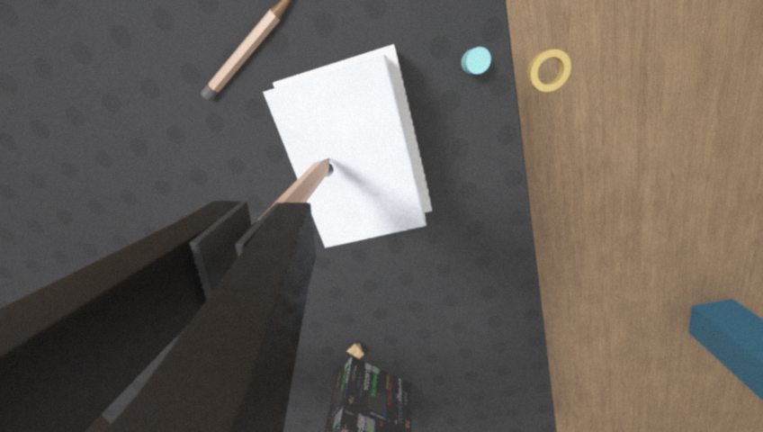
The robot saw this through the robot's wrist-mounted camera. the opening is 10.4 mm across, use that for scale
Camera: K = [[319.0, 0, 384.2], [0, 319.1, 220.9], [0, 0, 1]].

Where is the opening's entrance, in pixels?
(326, 169)
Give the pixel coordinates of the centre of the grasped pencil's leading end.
(329, 158)
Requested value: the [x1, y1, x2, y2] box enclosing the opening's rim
[318, 161, 333, 177]
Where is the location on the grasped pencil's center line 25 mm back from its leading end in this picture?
(320, 169)
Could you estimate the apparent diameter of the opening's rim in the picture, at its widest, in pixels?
16 px
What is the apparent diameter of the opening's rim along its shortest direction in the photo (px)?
15 px
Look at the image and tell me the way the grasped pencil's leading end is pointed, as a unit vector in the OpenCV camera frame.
[0.05, -0.42, 0.90]
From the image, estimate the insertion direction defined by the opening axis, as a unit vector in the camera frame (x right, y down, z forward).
[0.05, -0.42, 0.90]
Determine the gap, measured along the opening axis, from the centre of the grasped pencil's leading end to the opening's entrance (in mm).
1.0 mm
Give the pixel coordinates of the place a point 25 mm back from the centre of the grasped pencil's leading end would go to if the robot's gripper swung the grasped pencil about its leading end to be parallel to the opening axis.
(320, 169)
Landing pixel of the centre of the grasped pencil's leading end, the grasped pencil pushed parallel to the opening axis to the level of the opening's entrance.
(329, 158)
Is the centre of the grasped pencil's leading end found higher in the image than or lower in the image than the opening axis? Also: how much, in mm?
higher, 7.5 mm
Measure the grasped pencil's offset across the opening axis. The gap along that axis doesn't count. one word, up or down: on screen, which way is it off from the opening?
up
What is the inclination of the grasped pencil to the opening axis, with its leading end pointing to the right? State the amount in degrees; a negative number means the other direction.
0
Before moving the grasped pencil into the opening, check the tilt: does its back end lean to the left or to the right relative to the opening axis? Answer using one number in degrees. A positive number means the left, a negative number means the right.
0
